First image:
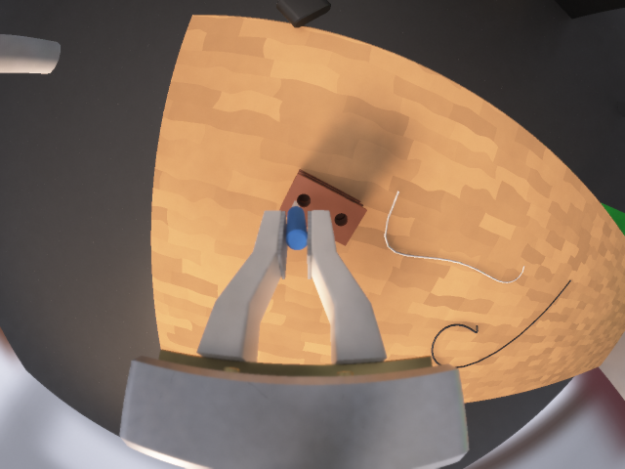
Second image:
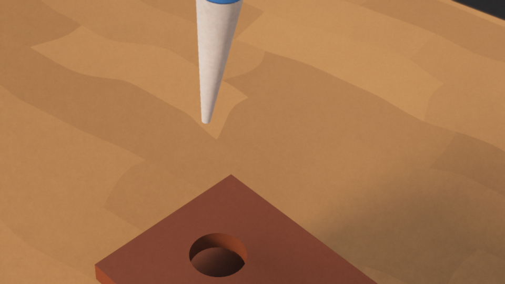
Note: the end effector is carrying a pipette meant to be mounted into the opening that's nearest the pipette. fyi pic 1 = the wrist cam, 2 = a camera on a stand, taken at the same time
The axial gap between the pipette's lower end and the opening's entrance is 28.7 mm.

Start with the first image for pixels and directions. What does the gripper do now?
Tilt the pipette's tail end 4° left, pivoting on its tip. Shift the pipette 5 mm right and 6 mm down in the image. Then push it straight in.

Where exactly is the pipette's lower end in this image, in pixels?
(295, 201)

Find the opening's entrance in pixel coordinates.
(303, 200)

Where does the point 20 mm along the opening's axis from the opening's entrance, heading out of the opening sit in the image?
(303, 207)

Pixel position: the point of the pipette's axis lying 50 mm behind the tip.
(296, 225)

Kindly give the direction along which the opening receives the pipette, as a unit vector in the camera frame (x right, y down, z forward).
[0.00, -0.37, 0.93]

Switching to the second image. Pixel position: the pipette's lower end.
(206, 120)

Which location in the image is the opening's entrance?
(218, 254)

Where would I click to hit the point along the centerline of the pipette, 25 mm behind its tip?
(218, 11)

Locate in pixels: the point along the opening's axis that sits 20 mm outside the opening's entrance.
(220, 183)

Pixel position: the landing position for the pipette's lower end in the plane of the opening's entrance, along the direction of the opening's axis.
(204, 226)

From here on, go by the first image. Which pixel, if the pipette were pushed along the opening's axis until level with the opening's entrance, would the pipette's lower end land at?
(297, 193)

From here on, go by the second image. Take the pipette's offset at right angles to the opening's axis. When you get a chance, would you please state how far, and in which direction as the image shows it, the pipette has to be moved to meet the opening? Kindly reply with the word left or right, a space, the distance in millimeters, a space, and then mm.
right 3 mm
